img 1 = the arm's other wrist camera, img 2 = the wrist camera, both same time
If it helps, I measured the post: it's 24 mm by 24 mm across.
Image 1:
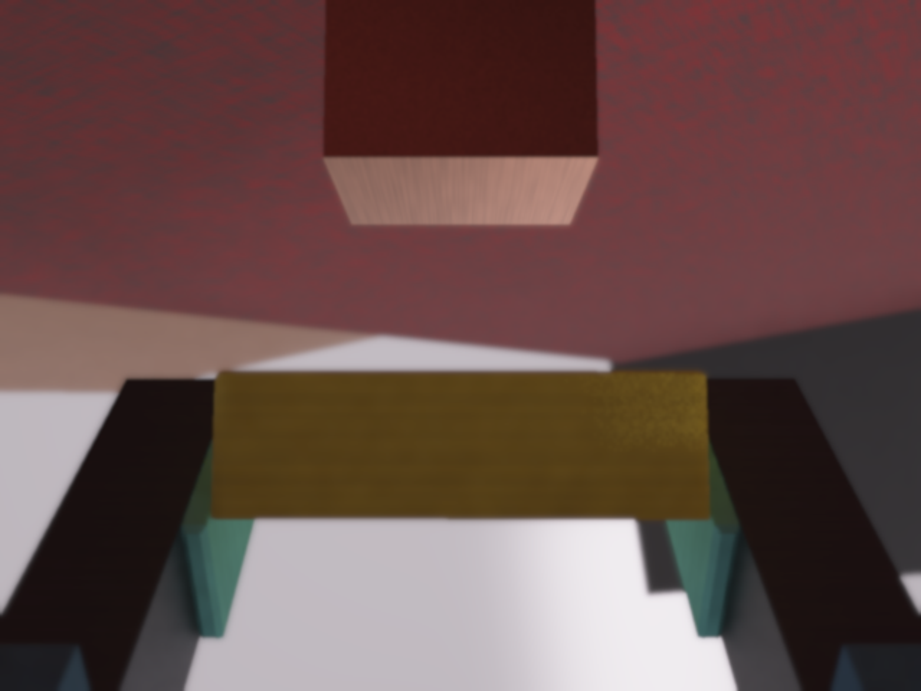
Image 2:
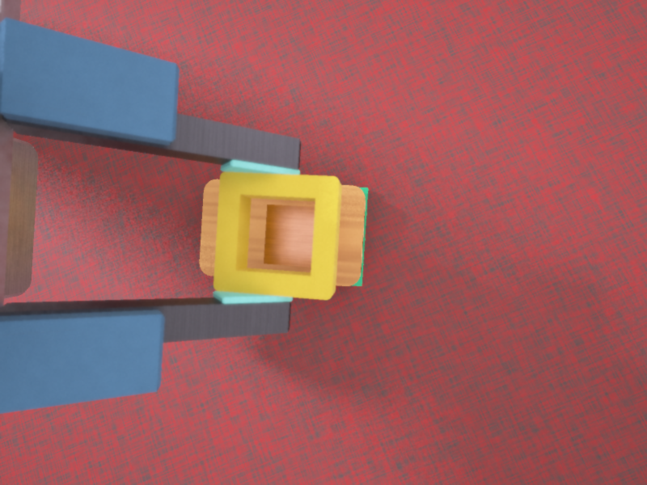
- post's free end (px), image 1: (460, 194)
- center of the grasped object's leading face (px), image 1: (460, 390)
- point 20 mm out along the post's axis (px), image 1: (460, 397)
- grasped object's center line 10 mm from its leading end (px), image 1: (460, 496)
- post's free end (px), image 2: (294, 235)
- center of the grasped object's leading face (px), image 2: (283, 235)
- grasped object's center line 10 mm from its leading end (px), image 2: (276, 234)
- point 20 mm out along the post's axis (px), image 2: (283, 235)
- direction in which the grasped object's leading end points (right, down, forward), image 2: [0.11, 0.00, 0.99]
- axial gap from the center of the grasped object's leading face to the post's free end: 19 mm
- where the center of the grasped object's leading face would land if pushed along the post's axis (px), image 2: (294, 235)
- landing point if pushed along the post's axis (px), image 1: (460, 194)
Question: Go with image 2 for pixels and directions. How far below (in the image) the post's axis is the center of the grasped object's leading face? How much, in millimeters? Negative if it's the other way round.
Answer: 0
